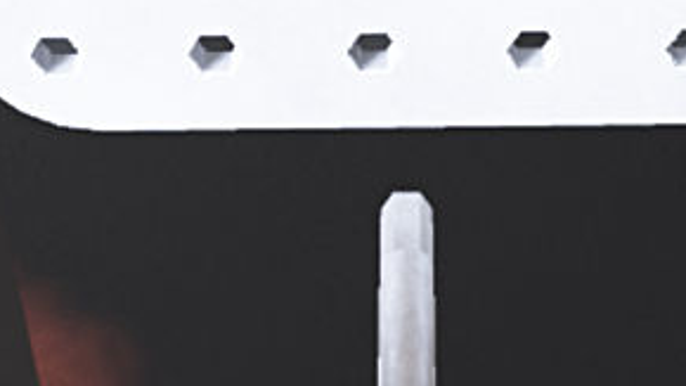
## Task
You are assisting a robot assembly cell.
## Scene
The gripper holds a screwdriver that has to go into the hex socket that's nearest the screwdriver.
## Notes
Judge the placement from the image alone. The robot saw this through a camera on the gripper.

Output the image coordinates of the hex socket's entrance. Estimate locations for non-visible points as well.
(374, 53)

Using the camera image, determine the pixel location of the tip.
(406, 207)

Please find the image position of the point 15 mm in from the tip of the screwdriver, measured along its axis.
(406, 300)

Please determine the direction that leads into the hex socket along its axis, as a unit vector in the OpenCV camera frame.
[0.01, -0.69, 0.72]

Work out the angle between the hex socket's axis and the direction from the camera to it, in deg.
35

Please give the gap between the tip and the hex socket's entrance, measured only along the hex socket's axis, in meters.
0.0250

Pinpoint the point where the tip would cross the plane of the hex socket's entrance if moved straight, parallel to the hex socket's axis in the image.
(404, 73)

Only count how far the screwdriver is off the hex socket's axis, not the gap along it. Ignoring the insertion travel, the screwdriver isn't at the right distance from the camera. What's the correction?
Bring it closer to the camera.

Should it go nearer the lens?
Yes

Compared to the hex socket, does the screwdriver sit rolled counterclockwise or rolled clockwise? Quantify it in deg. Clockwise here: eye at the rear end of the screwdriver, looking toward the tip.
0°

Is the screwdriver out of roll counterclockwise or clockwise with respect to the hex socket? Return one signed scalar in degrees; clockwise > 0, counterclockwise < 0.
0

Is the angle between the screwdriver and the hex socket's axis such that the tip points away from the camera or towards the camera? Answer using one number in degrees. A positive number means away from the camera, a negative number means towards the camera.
0
